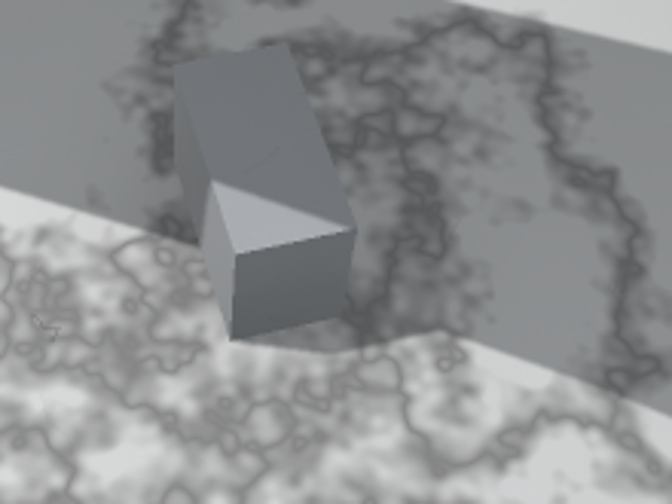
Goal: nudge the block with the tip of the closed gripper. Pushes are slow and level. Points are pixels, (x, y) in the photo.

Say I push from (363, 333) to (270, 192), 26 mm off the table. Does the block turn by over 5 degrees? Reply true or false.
false
